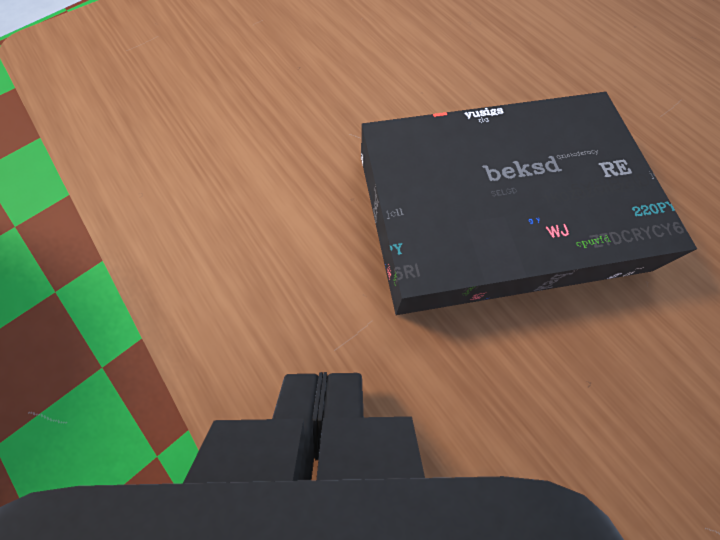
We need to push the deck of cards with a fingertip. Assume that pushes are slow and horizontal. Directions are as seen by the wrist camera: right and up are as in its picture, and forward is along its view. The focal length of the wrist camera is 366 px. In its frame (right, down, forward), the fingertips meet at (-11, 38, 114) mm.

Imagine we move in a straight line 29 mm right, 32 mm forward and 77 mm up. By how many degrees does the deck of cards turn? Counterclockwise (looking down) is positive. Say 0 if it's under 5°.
-21

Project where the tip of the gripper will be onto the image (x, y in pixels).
(404, 171)

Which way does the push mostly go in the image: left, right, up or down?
up

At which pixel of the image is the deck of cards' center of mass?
(506, 197)

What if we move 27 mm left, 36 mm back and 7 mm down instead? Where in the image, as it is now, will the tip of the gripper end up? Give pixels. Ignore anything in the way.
(179, 478)
